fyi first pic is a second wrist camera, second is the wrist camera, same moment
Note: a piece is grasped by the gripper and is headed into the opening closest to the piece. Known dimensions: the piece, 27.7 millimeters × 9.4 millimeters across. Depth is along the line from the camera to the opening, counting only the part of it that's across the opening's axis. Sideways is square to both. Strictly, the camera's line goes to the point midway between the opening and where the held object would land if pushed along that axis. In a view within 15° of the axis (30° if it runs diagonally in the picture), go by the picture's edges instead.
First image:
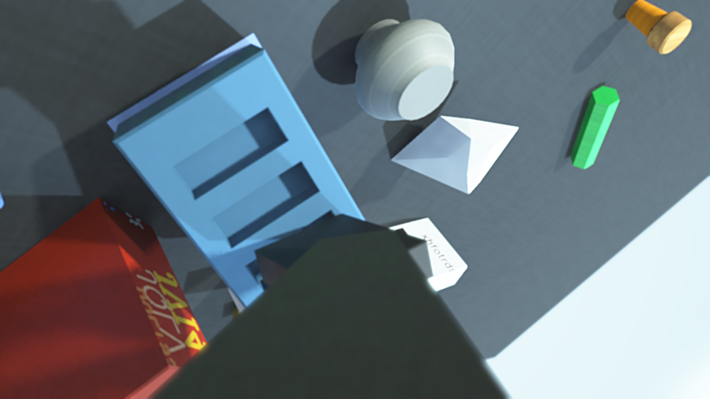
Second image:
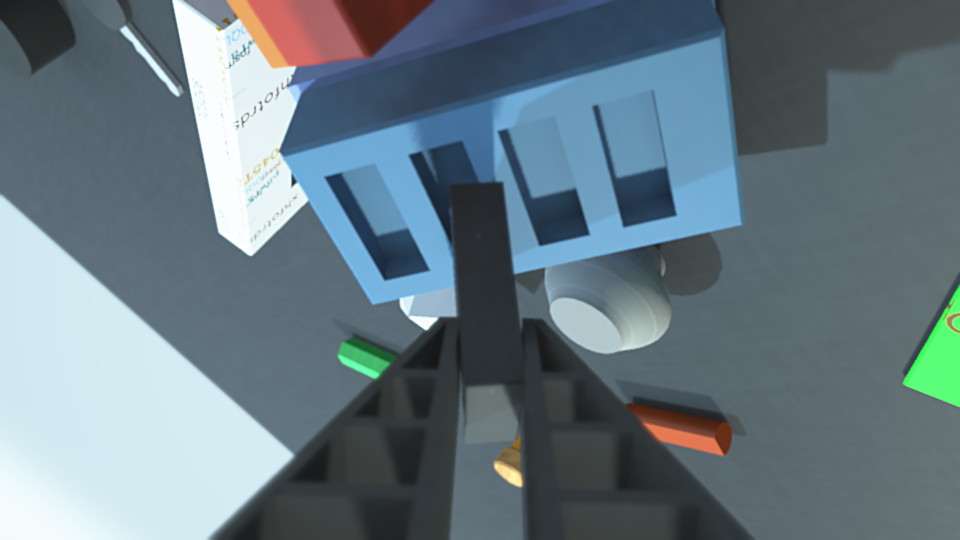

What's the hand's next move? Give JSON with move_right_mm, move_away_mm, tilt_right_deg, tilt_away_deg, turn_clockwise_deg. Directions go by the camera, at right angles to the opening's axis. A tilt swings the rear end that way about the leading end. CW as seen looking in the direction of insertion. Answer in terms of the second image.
{"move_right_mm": -3.1, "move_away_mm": -1.2, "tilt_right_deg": -7, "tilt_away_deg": -15, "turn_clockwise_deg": -18}
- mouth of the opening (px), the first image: [297, 251]
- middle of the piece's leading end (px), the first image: [303, 246]
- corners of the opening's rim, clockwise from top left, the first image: [244, 266], [331, 209], [348, 236], [264, 292]
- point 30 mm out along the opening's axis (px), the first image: [327, 302]
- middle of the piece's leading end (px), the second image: [476, 226]
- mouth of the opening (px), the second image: [461, 206]
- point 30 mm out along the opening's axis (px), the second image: [452, 322]
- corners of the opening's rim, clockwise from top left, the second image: [407, 154], [462, 140], [508, 253], [460, 264]
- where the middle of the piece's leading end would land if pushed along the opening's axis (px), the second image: [476, 212]
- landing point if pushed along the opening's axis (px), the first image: [300, 240]

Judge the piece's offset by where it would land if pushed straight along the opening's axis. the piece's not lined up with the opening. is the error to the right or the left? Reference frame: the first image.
to the right
